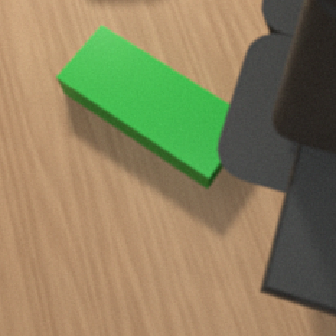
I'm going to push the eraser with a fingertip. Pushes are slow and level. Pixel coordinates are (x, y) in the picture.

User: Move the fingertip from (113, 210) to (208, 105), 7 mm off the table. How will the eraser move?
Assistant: It slides, and turns counterclockwise by about 45° (seen from above).
